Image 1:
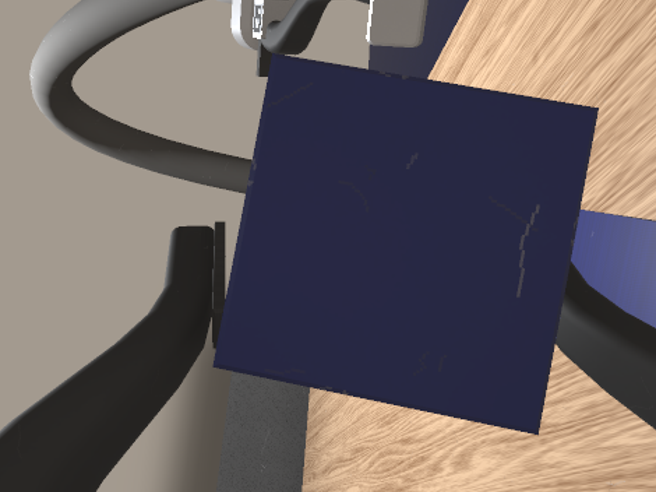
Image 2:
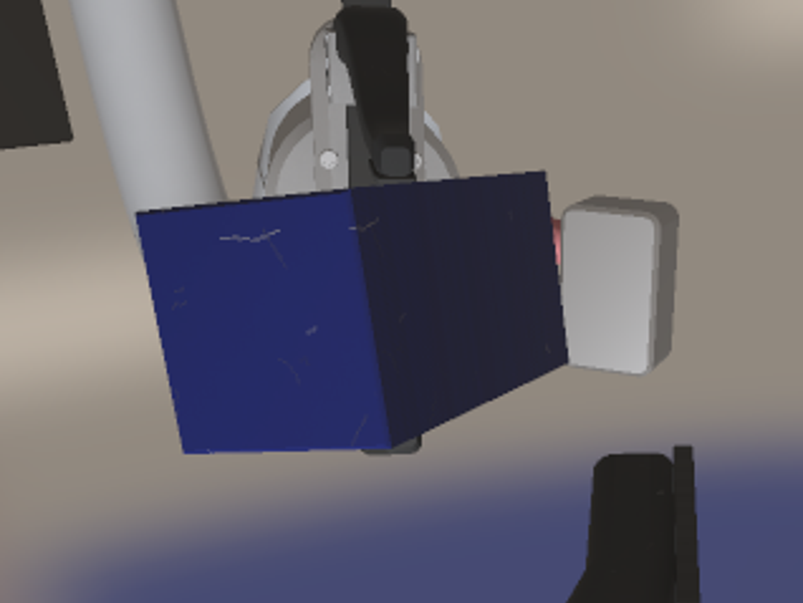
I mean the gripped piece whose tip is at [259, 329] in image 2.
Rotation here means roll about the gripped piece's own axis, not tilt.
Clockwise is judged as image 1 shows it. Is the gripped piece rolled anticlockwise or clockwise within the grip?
clockwise

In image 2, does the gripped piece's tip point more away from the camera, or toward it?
toward

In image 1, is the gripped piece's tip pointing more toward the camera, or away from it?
away

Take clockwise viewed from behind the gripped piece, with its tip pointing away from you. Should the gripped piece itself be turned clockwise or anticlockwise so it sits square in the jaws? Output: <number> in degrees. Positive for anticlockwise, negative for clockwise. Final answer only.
11

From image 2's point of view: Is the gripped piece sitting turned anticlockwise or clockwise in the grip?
anticlockwise

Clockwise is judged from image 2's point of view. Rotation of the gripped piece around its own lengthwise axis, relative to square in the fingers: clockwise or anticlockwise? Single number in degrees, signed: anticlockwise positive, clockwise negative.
11
